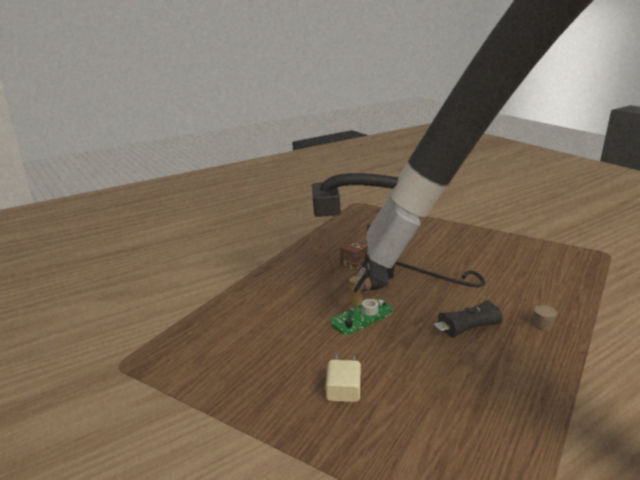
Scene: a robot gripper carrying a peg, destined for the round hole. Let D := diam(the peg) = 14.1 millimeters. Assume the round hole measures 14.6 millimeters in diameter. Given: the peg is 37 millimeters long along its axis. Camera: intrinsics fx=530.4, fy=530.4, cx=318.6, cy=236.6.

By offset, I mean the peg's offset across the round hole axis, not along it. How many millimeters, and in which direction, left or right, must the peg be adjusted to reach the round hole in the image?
16.7 mm, right
